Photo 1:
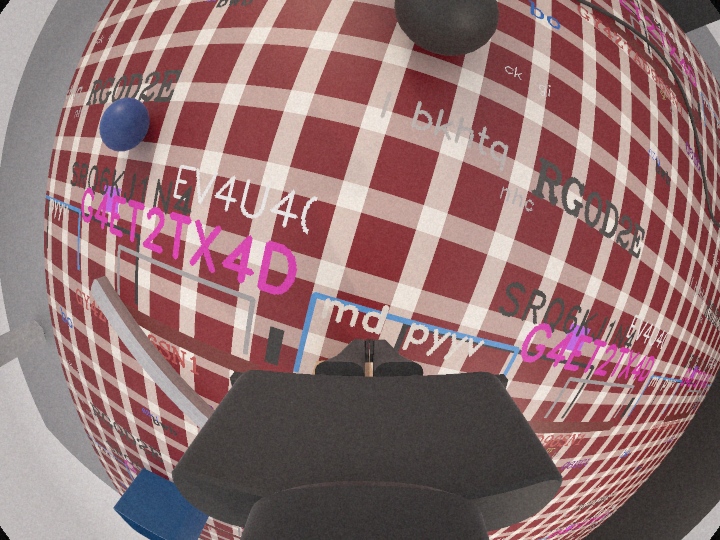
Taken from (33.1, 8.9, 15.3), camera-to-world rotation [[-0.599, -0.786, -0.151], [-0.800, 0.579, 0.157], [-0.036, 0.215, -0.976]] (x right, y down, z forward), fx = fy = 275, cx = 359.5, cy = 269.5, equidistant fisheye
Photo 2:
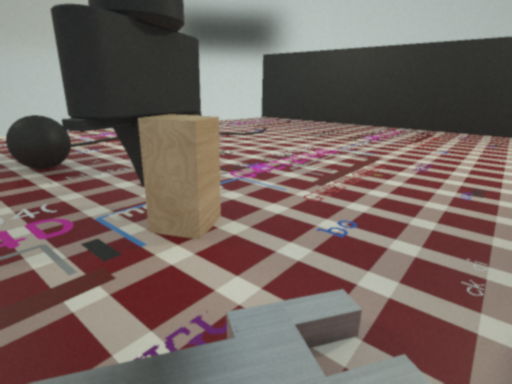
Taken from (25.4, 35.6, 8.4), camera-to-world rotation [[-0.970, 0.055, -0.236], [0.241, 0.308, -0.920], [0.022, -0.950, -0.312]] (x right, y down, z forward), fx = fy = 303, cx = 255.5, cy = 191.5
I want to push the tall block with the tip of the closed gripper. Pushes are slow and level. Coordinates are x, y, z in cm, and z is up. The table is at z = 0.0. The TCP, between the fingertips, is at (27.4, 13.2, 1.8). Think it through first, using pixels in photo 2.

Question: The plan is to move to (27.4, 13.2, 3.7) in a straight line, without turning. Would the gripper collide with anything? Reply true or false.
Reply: Path of the gripper's tip: (153, 185) to (151, 159)
Height above the table: 1.8 cm to 3.7 cm
Nothing is in the way.
Answer: false
